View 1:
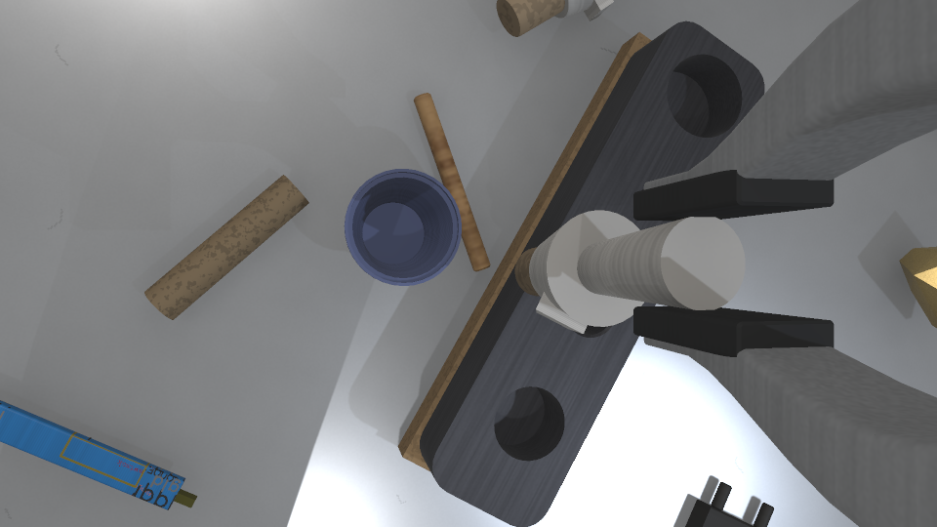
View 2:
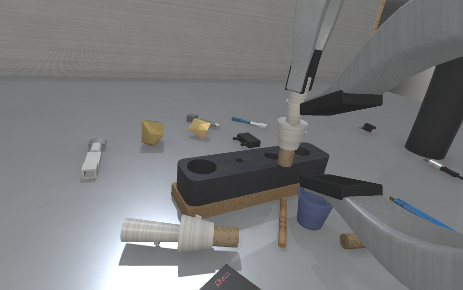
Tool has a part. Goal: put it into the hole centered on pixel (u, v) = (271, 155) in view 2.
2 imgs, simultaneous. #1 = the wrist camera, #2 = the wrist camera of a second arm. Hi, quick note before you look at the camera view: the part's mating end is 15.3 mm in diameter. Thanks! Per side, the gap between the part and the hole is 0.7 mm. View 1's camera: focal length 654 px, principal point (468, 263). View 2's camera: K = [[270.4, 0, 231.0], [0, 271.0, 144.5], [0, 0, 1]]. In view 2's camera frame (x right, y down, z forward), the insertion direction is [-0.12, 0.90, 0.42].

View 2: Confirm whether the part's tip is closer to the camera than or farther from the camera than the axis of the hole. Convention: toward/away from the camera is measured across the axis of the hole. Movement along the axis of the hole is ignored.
closer
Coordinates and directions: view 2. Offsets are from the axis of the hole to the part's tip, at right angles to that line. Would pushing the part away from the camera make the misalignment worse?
No
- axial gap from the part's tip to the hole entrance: 2.1 mm
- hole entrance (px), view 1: (591, 309)
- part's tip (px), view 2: (284, 163)
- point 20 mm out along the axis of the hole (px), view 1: (618, 312)
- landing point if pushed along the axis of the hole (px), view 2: (284, 165)
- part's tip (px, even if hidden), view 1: (537, 271)
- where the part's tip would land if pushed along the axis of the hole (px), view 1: (535, 271)
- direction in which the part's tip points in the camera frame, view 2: [-0.09, 0.91, 0.41]
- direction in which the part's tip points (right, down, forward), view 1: [-0.25, 0.03, 0.97]
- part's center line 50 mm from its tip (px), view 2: (293, 117)
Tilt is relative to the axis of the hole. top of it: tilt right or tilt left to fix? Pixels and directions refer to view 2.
right
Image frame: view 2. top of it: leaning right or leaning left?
left
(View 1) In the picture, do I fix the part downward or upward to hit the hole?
Fix it downward in the picture.
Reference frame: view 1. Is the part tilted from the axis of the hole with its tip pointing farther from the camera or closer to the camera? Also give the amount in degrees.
closer, 2°
